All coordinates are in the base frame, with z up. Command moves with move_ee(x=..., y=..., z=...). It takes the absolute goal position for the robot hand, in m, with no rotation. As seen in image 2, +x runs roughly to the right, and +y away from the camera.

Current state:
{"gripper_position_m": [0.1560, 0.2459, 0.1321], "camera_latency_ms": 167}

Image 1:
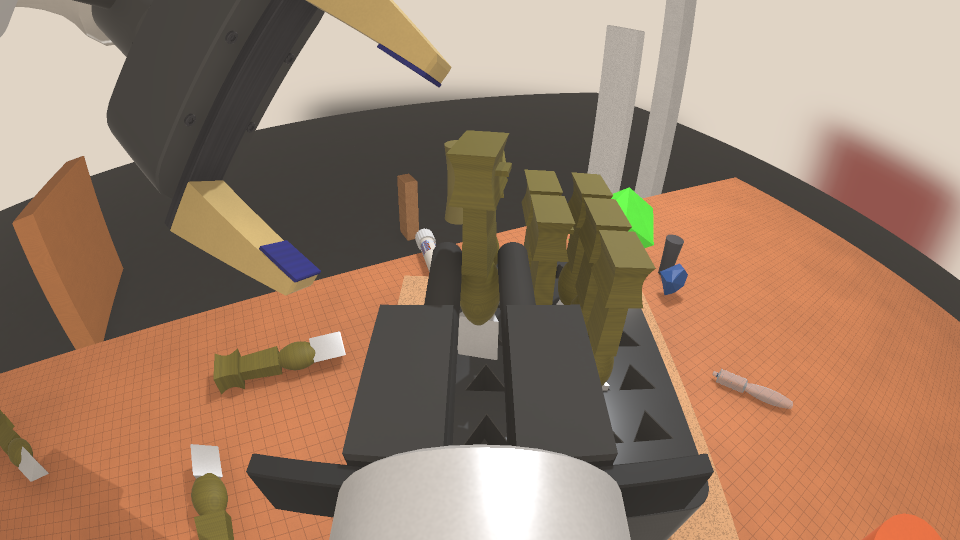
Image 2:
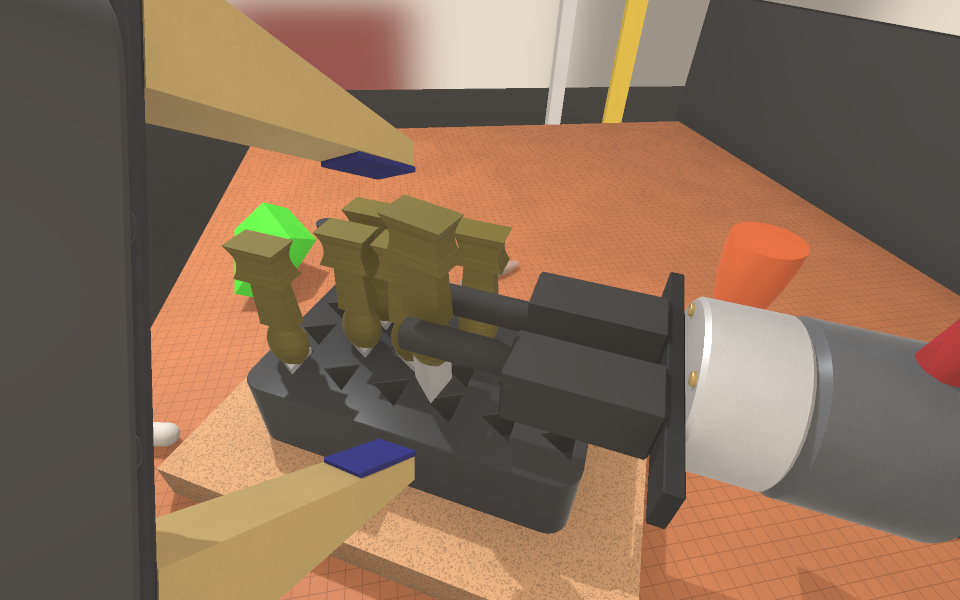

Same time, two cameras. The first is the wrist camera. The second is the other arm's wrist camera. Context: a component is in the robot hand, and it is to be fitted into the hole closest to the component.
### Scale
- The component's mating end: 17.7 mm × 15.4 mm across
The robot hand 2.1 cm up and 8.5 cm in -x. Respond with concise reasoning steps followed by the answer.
Now at [0.1560, 0.2459, 0.1321]
Move by [-0.0850, 0.0000, 0.0210]
x: 0.1560 - 0.0850 = 0.0710
y: 0.2459 + 0.0000 = 0.2459
z: 0.1321 + 0.0210 = 0.1531
Answer: move_ee(x=0.0710, y=0.2459, z=0.1531)
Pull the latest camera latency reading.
167 ms
